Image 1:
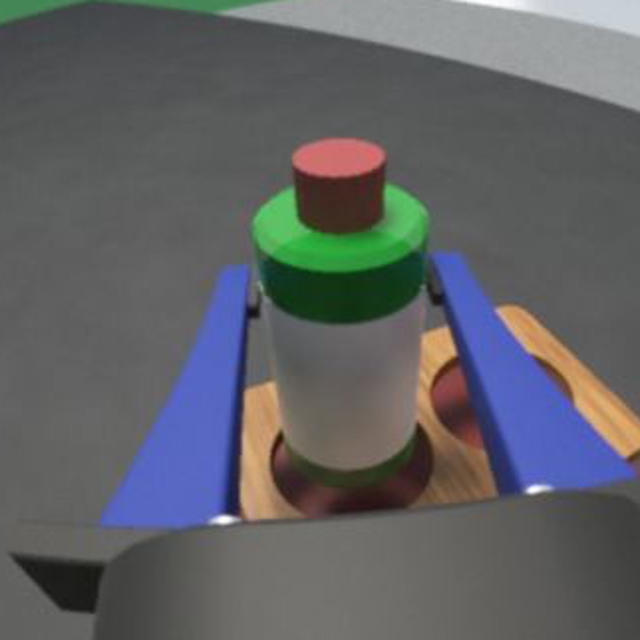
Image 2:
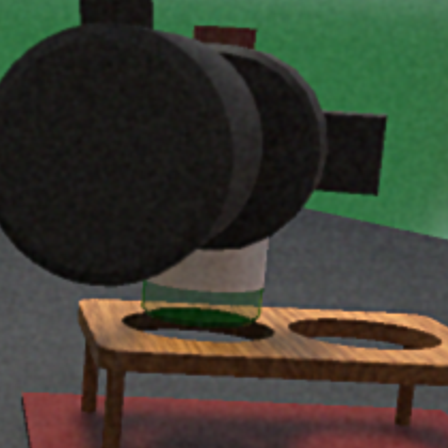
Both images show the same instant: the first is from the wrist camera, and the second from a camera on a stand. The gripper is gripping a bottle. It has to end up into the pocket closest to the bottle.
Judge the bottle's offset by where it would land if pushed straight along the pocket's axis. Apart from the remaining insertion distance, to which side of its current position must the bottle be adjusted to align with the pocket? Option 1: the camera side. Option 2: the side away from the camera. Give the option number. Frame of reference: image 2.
1
